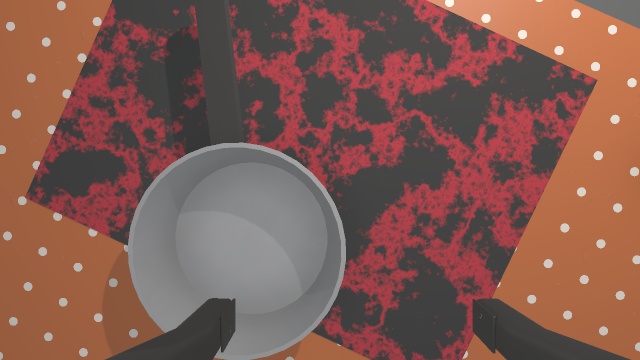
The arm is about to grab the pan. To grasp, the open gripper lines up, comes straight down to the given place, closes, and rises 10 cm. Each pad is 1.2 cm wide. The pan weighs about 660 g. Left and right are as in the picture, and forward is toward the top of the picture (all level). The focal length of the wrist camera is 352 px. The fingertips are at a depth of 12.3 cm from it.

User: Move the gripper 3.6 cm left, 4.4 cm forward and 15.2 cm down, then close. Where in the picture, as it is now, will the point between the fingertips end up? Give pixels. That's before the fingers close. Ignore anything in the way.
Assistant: (291, 179)

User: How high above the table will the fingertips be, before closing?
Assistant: 4.0 cm

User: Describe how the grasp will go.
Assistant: It swings in the fingers, since they grip too far from its center of mass.
